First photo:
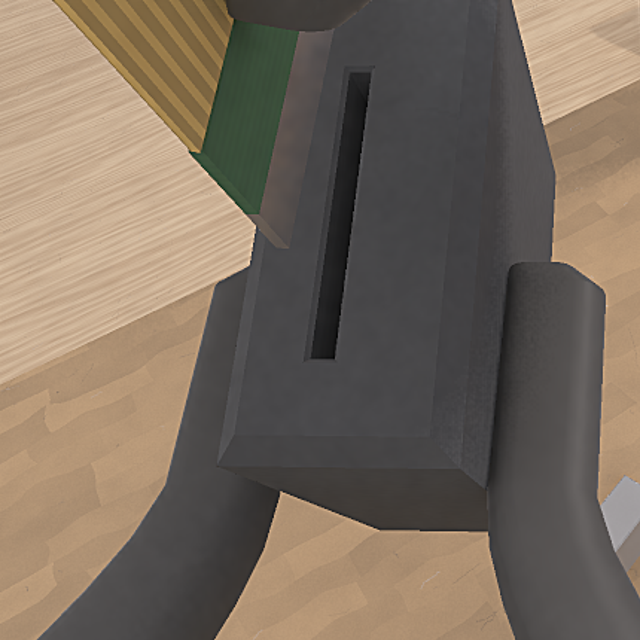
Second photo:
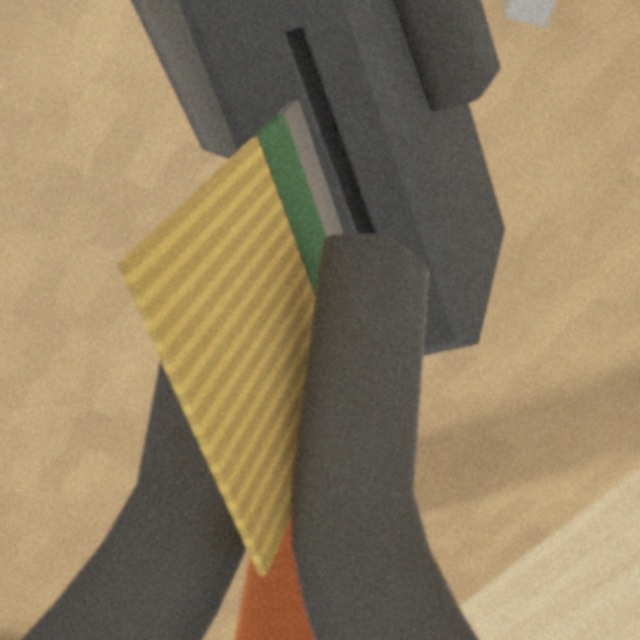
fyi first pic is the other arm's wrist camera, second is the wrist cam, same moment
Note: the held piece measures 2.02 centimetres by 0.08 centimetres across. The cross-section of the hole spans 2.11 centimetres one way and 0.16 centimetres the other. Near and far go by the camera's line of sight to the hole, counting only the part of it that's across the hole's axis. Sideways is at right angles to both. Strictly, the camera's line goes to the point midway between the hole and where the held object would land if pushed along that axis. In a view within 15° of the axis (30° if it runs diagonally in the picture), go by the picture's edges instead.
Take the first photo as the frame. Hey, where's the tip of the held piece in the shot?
(313, 97)
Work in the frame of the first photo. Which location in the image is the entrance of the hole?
(341, 205)
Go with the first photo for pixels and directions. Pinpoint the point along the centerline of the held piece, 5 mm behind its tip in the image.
(280, 43)
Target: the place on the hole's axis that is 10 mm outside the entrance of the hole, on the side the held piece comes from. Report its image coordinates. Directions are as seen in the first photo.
(276, 121)
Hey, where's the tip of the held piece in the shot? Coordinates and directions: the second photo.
(334, 221)
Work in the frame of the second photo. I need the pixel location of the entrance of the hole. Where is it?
(336, 153)
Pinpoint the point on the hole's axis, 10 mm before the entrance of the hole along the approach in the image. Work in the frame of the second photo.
(306, 188)
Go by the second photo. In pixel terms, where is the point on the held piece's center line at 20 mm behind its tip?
(261, 334)
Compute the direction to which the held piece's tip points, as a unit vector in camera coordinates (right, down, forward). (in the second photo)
[0.04, -0.47, 0.88]
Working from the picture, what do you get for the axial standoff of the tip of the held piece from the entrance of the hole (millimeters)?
6.2
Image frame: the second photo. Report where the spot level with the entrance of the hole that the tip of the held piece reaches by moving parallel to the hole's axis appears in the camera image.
(351, 197)
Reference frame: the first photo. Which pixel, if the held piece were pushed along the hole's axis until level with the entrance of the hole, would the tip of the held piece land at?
(349, 151)
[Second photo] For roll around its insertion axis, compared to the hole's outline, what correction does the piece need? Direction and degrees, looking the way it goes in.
Counterclockwise 2°
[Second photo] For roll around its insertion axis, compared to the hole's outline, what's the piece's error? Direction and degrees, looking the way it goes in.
Clockwise 2°
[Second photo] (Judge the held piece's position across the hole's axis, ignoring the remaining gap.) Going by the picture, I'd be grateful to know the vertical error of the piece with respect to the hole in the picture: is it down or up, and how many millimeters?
Down, 3.9 mm
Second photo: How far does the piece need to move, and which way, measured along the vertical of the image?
3.9 mm toward the top
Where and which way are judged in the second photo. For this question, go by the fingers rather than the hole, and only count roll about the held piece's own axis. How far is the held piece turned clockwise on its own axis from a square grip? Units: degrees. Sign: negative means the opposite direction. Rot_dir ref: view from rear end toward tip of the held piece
-11
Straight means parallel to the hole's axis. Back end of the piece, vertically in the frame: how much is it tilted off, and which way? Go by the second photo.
2°, down
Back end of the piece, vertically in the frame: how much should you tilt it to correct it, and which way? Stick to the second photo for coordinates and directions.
2°, up
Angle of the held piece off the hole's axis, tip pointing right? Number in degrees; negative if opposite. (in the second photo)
0
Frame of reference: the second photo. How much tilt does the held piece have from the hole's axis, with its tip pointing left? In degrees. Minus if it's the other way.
0
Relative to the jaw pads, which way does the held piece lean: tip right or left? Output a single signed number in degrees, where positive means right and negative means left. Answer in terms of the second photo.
0
